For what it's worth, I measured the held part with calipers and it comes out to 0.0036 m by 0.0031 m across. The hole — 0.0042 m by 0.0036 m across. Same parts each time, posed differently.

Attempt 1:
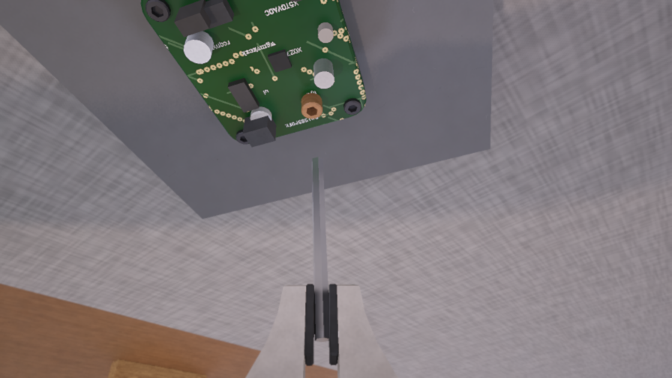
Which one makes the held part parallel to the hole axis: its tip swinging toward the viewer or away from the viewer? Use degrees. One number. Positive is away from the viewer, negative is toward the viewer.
+1
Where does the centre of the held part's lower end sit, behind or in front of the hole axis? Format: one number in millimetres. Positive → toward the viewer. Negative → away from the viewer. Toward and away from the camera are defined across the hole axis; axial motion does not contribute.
-0.6
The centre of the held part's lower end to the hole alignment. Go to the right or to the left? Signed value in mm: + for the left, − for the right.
+1.0
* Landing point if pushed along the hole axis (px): (315, 112)
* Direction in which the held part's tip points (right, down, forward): [-0.05, -0.79, 0.62]

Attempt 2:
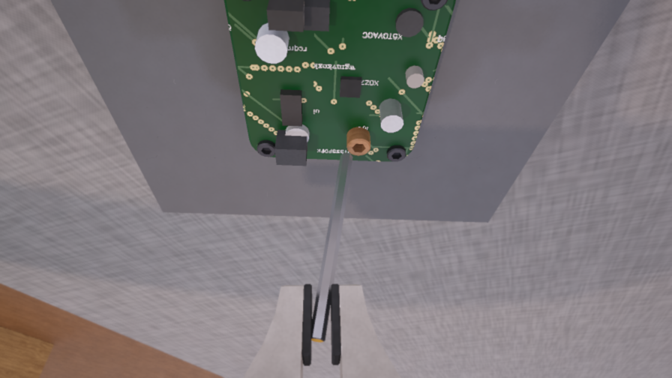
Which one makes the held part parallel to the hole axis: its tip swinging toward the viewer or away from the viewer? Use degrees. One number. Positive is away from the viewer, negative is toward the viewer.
+4
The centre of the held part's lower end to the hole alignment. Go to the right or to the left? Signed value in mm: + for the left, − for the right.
-3.6
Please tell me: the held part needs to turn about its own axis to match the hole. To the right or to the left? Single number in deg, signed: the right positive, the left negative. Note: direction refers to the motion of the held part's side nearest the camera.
+1
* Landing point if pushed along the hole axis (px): (346, 148)
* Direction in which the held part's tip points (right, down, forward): [0.14, -0.82, 0.56]

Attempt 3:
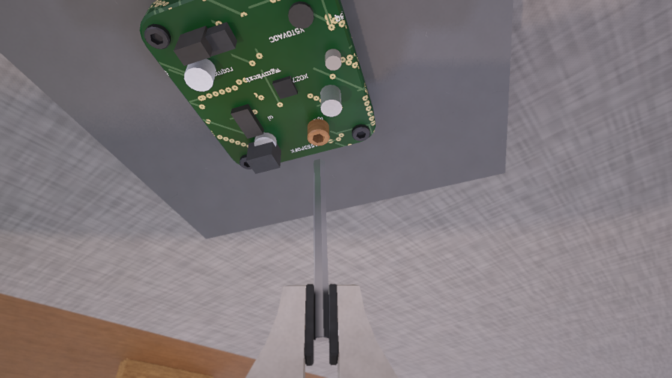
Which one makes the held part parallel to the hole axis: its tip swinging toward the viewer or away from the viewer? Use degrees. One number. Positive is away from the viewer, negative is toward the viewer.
0
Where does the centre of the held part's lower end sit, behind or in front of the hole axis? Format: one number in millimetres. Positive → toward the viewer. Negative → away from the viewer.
0.0
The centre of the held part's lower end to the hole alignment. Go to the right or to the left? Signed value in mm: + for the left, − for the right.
0.0
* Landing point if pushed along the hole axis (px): (318, 138)
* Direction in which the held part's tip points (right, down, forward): [-0.04, -0.77, 0.63]

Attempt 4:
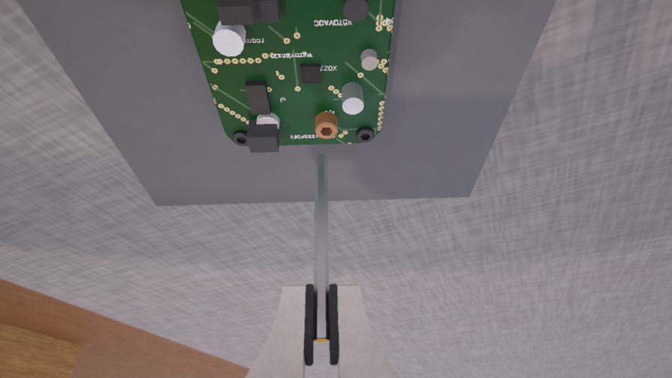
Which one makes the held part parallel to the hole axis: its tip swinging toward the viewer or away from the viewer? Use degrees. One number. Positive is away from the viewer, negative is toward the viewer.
+1
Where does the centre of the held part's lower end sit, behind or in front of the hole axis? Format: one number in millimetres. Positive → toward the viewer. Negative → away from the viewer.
+0.2
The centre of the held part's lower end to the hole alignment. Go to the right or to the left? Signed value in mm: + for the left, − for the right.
-1.7
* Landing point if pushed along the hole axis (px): (321, 131)
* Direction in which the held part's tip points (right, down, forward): [-0.03, -0.81, 0.59]

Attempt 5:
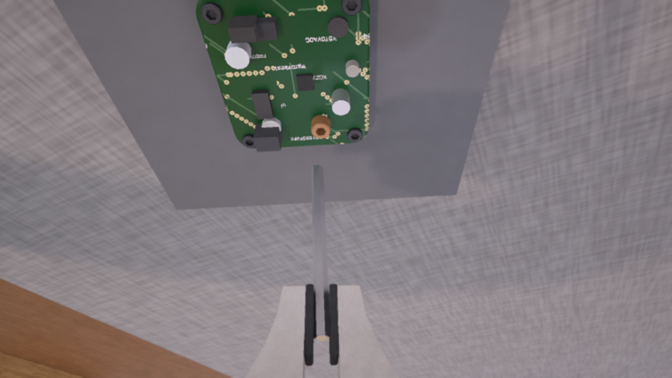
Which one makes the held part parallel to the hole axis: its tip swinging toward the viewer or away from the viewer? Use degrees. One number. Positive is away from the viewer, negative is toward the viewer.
-1
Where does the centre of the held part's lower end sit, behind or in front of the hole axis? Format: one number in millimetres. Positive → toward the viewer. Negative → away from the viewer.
+8.2
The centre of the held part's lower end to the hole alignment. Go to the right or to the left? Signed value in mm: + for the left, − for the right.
-1.1
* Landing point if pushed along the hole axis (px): (318, 113)
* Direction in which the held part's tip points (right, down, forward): [-0.06, -0.73, 0.68]

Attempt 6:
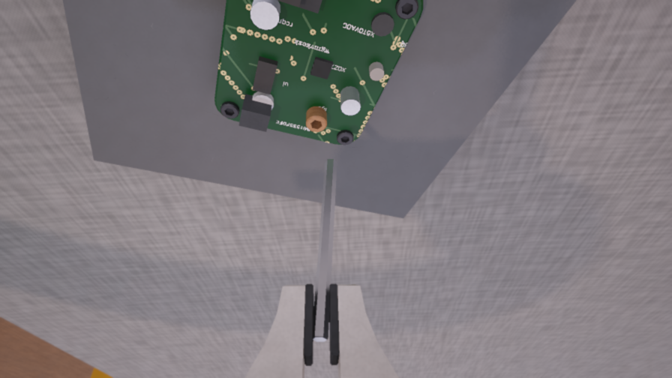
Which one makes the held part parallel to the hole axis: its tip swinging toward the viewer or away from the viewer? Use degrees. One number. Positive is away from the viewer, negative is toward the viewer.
+1
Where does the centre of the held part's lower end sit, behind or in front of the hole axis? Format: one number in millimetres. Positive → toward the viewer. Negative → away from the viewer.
+1.7
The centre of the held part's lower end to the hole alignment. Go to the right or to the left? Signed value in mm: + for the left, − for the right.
+4.6
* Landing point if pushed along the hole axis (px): (330, 120)
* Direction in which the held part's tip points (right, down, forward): [0.04, -0.77, 0.63]

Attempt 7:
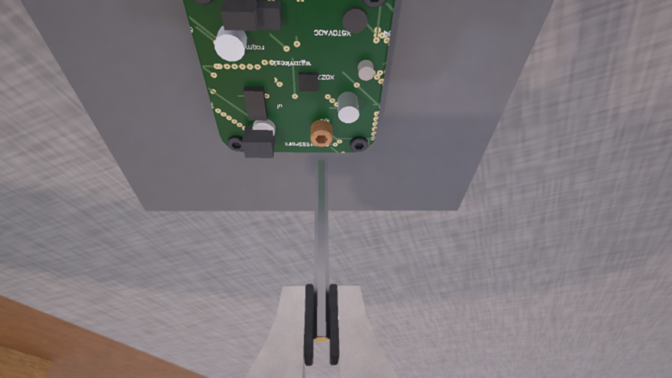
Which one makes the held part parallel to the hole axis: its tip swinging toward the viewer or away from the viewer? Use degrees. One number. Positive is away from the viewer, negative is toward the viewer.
0
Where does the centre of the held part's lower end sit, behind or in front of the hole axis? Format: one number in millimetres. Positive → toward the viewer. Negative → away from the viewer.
0.0
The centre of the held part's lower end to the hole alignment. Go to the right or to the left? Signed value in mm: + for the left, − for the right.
0.0
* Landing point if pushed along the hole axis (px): (321, 139)
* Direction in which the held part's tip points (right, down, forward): [-0.03, -0.77, 0.64]
